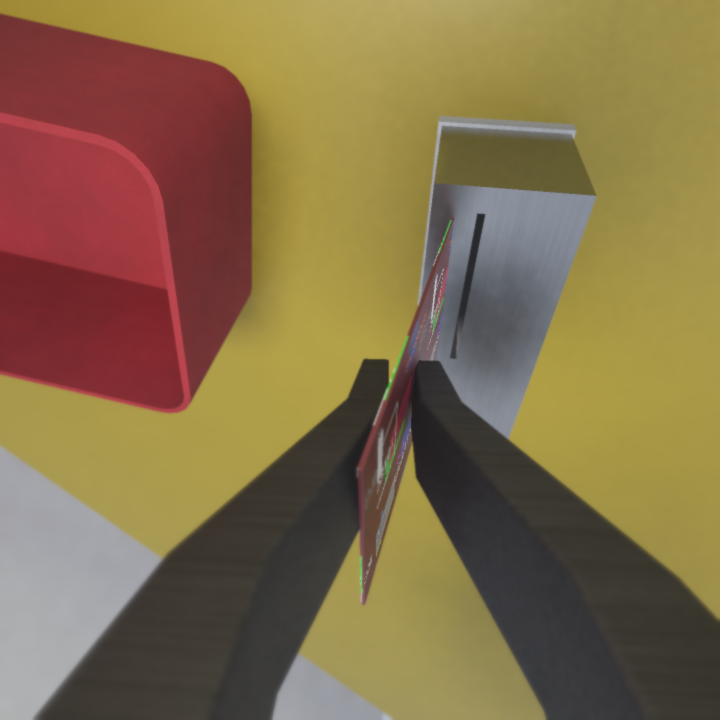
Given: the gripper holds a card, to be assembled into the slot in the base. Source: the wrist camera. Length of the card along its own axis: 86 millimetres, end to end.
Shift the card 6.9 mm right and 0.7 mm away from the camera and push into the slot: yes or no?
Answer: No. Swing the card's tail end 8 degrees right, pivoting on its tip. Then make that move, and guide it straight in.

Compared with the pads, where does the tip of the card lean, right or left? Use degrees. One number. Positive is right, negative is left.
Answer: 14
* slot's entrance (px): [465, 295]
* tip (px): [443, 296]
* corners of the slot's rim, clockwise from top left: [477, 213], [485, 214], [456, 358], [449, 358]
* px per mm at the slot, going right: 3.2
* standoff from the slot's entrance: 1.8 mm
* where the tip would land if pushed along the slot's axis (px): [443, 293]
